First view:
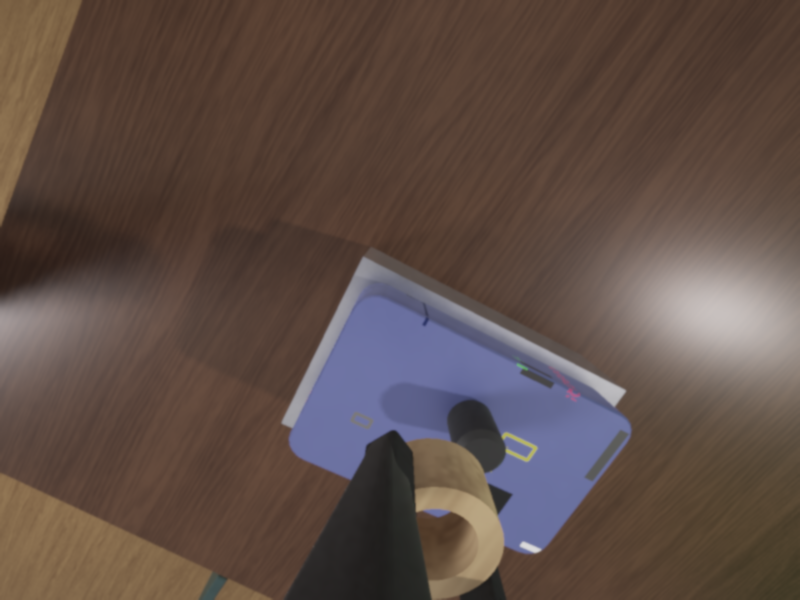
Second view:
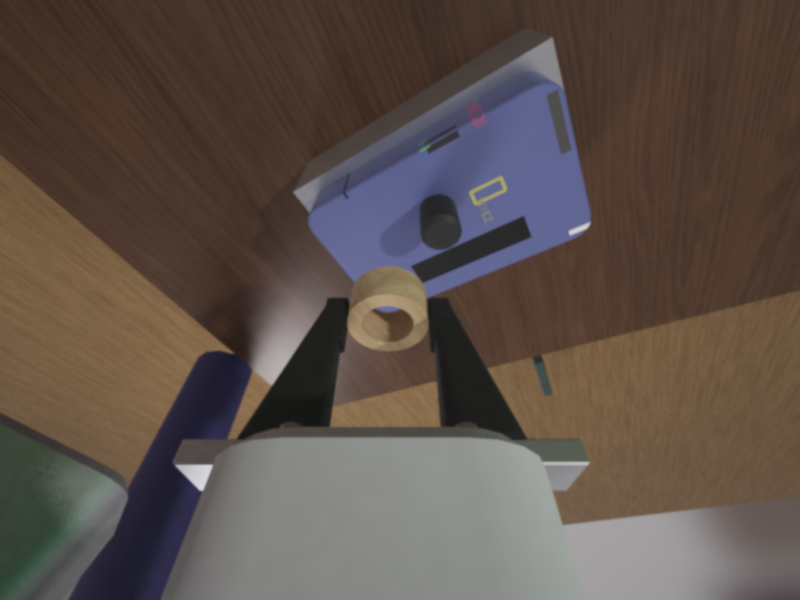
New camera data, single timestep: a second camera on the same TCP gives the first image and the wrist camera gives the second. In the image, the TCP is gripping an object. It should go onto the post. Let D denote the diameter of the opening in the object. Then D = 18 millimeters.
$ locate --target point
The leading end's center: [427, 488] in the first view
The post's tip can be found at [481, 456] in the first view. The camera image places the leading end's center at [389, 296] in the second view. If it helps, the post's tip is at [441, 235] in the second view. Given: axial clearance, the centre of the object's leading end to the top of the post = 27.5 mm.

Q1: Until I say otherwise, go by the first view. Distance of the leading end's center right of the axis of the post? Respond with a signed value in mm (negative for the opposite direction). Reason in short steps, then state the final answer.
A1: Leading end at [427, 488], post at [481, 456]
Gap along the axis ≈ 27.5 mm
Pushed straight on, it lands at [421, 421]
Its miss has a component of 51.1 px left
Scale that way ≈ 3.11 px/mm
Offset = 51.1 / 3.11 = 16.4 mm
Final answer: -16.4
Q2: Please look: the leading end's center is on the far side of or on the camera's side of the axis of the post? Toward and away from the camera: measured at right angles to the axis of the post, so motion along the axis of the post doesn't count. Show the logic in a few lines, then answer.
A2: The first view: leading end at [427, 488], post at [481, 456]
The second view: leading end at [389, 296], post at [441, 235]
Let g be the gap along the axis, d the offset away from the first view's camera, and s the offset to the right in the first view
s ≈ -16.4 mm
In the first view it looks 3.4 mm out along the axis: 0.64 g + 0.77 d + 0.08 s = 3.4
In the second view it looks -23.1 mm across the axis (right is positive): 0.84 d + 0.54 s = -23.1
Solving: g = 27.8 mm, d = -17.0 mm
Final answer: Camera's side
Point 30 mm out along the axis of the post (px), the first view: [509, 539]
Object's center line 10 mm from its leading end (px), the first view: [431, 523]
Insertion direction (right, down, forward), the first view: [0.00, -0.25, 0.97]
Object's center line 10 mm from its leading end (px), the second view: [388, 314]
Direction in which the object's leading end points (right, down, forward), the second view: [0.00, -0.67, 0.74]
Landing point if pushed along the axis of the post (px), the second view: [390, 254]
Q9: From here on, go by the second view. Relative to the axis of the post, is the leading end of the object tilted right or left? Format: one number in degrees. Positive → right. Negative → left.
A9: 0
